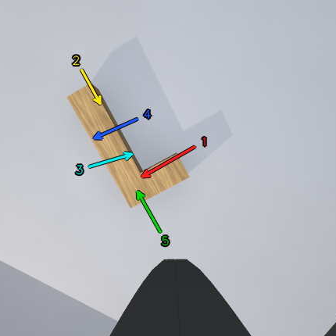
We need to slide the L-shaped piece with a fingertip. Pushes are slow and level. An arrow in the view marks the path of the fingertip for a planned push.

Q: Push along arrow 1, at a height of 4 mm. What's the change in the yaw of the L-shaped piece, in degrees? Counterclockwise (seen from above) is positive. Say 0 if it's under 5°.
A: -33
